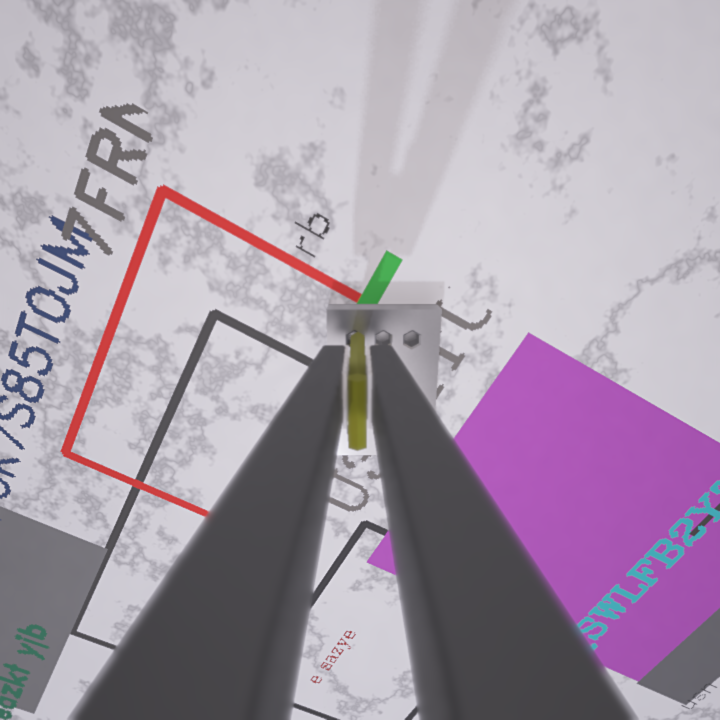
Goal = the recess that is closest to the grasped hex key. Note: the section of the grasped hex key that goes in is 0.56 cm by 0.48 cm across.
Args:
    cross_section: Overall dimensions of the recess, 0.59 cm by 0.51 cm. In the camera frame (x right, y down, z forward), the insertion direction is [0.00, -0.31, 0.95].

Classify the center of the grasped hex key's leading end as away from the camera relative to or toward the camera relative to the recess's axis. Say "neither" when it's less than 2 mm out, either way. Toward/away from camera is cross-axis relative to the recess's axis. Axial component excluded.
neither

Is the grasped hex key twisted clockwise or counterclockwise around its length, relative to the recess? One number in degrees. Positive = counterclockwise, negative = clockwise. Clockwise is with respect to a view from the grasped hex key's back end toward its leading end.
0.0

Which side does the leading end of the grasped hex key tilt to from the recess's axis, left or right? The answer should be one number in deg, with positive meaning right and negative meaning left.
0.0
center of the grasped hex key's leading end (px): (357, 338)
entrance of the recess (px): (354, 339)
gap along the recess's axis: 0.1 mm
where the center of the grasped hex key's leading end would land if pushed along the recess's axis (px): (357, 338)
